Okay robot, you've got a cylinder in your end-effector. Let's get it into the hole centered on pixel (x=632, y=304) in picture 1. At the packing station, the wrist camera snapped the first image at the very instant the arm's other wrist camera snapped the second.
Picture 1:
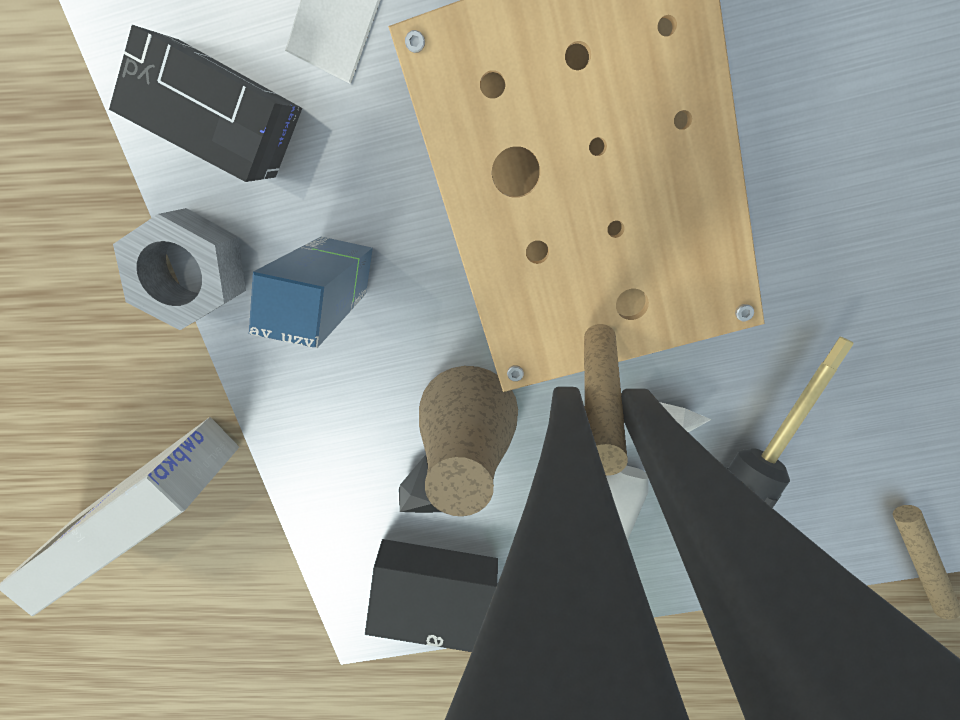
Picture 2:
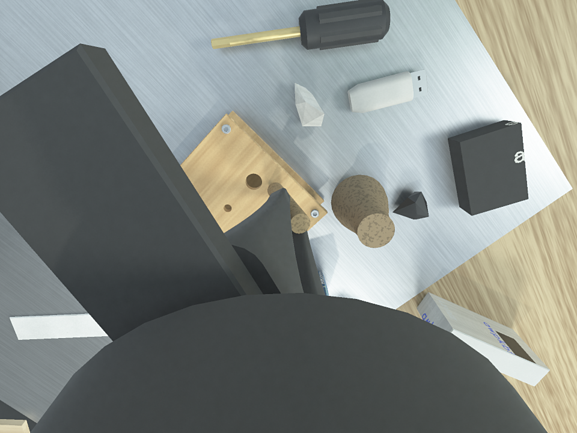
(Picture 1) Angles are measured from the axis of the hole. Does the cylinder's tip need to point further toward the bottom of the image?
Yes

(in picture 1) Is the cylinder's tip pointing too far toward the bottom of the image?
No

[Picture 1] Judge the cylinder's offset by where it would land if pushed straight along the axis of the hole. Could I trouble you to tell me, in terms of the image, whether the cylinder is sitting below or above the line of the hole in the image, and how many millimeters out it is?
Below, 9.1 mm

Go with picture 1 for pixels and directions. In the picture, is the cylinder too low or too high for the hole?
It's too low in the picture.

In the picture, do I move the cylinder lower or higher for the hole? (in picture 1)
Move it higher in the picture.

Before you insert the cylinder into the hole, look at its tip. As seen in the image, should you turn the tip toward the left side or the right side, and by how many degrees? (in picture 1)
The left side, 6 degrees

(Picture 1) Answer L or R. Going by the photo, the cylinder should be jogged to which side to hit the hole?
R
